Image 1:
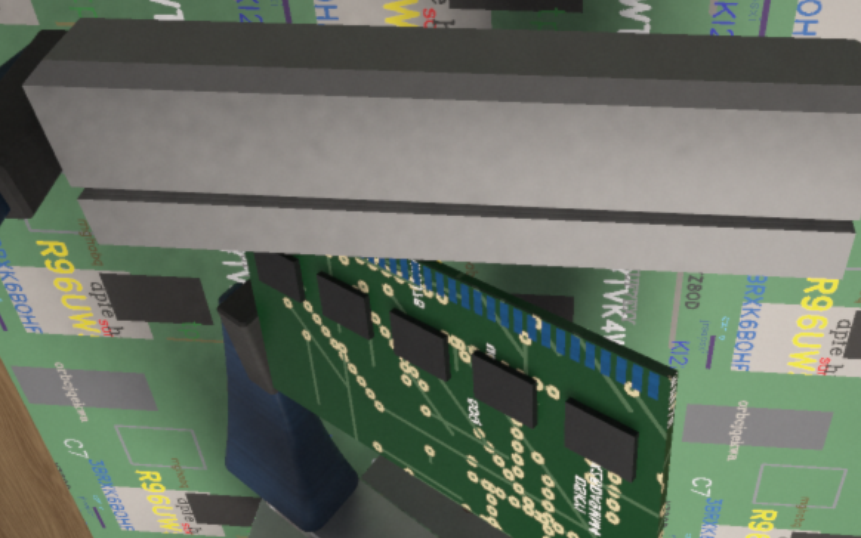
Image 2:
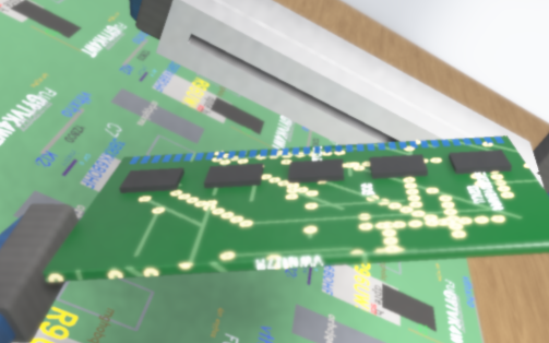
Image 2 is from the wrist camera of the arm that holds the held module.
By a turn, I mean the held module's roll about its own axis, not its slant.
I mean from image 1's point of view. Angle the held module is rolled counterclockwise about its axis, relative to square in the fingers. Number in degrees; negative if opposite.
-0.8

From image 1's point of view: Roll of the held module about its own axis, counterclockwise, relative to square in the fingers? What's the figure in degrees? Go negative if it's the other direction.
-0.8
